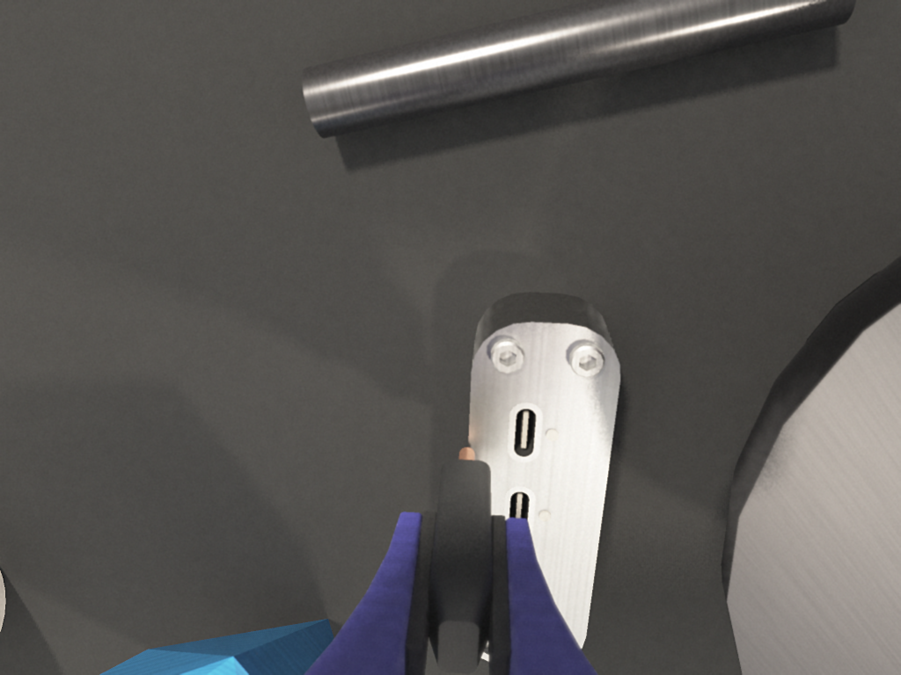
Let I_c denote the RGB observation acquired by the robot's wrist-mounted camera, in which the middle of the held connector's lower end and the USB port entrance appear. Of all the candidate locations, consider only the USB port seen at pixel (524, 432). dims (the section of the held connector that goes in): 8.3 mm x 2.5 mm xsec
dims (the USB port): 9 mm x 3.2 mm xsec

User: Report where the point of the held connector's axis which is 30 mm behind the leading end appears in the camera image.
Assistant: [460, 599]
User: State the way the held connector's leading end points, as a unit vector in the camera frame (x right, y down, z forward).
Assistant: [0.05, -0.37, 0.93]
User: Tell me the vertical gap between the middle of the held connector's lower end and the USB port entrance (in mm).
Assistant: 1 mm
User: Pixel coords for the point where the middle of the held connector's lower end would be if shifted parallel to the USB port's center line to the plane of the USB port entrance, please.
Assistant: [466, 464]
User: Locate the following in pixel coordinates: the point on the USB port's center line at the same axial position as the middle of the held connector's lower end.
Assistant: [525, 436]
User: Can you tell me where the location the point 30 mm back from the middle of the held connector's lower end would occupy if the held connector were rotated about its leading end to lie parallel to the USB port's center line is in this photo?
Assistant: [452, 603]
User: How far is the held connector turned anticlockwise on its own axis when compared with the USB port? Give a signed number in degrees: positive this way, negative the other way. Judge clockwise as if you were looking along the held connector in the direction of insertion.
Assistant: -0.3
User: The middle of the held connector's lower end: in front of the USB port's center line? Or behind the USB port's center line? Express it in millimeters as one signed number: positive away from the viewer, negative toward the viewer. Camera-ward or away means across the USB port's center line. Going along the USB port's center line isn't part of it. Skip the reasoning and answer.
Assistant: 7
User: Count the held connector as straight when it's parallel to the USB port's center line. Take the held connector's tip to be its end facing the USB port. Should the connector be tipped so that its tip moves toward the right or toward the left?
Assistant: Its tip should move toward the right.
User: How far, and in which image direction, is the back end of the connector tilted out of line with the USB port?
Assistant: 1.8° to the right
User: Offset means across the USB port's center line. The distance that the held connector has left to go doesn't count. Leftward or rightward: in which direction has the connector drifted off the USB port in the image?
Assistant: Leftward
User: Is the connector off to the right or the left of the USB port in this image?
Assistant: The left
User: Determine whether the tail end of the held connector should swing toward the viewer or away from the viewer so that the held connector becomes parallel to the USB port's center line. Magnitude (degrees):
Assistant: away, 1.2°
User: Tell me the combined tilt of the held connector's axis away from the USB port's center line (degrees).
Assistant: 2.1°
